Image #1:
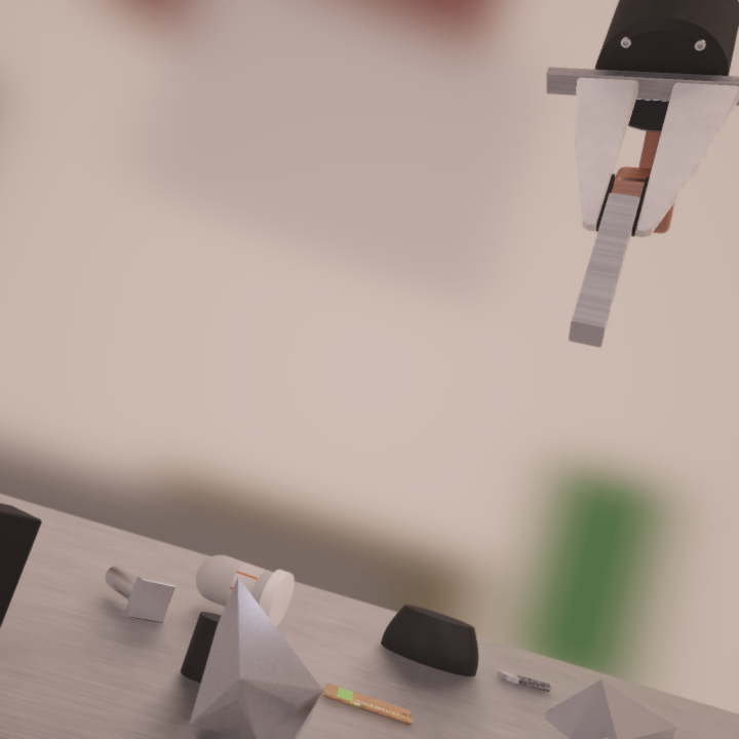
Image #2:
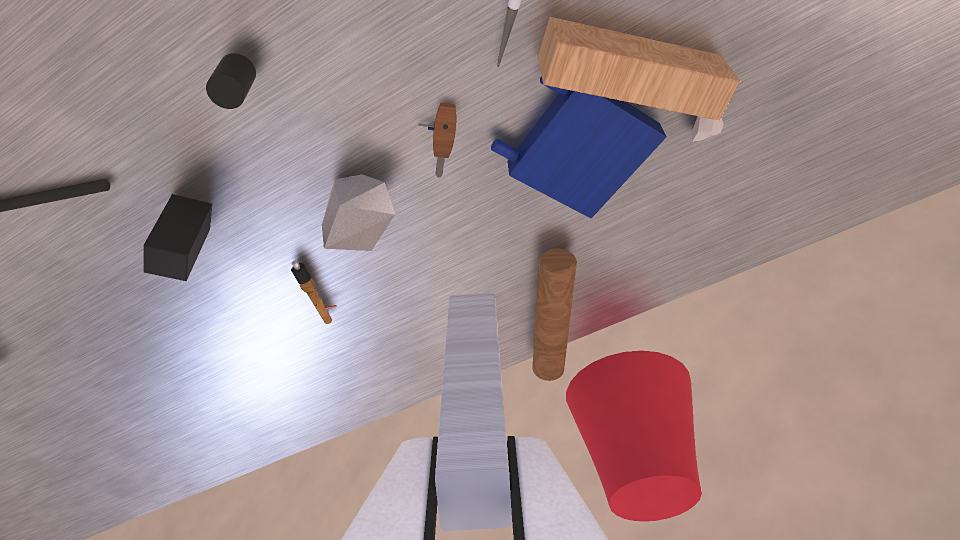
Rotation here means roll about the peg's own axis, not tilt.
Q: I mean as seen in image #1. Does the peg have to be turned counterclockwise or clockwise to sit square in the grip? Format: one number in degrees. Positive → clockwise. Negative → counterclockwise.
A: -4

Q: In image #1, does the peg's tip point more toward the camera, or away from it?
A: Toward
